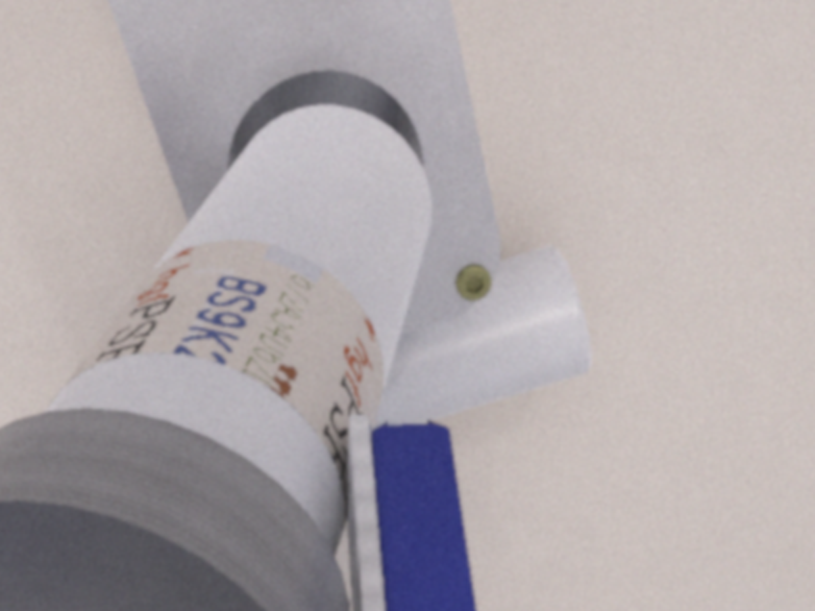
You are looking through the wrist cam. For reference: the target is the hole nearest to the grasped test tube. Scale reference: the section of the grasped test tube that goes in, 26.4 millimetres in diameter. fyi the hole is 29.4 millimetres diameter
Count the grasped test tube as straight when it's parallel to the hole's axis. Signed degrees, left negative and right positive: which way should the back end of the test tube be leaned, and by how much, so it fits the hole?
+13°

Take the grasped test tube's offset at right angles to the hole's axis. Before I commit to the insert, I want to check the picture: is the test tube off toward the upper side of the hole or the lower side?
It's off toward the upper side in the picture.

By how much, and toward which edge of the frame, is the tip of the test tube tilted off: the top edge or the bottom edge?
5° toward the top edge

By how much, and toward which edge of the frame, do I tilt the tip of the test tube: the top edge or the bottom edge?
5° toward the bottom edge
